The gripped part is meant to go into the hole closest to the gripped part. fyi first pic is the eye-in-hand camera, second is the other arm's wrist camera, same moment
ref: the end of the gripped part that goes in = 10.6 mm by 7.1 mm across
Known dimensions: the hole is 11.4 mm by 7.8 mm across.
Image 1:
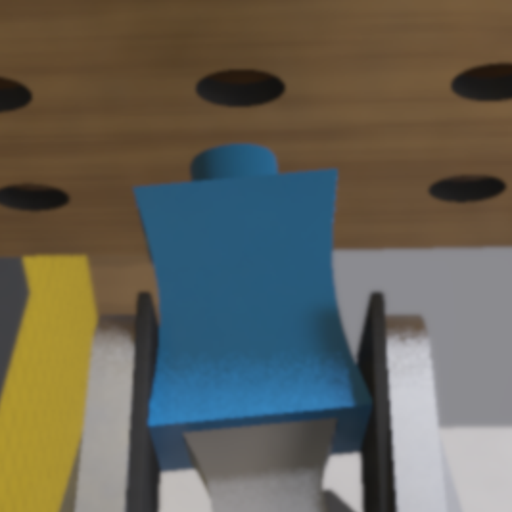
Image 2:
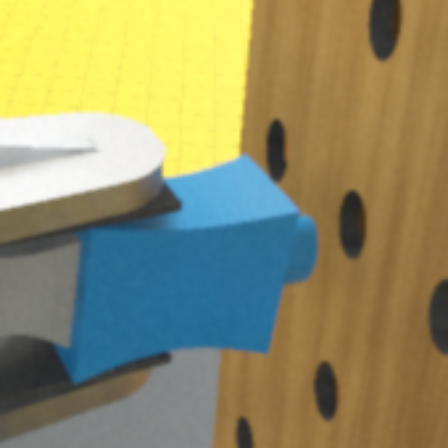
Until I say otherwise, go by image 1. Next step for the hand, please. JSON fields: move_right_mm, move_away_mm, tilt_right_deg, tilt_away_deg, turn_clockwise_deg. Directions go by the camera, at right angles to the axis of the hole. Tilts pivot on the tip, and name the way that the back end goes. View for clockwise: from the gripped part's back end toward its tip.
{"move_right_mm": 0.9, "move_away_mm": -2.2, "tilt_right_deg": -5, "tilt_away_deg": 0, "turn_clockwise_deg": -1}
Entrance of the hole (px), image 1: [240, 88]
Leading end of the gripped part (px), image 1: [232, 159]
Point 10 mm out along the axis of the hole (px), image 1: [240, 156]
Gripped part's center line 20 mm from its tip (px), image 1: [247, 305]
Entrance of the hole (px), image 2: [352, 225]
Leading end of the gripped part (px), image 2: [304, 249]
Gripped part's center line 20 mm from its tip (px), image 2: [178, 262]
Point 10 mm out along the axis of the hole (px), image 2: [292, 236]
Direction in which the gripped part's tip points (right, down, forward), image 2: [0.89, -0.10, 0.45]
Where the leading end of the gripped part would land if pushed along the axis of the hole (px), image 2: [358, 238]
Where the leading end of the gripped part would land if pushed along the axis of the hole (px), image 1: [232, 99]
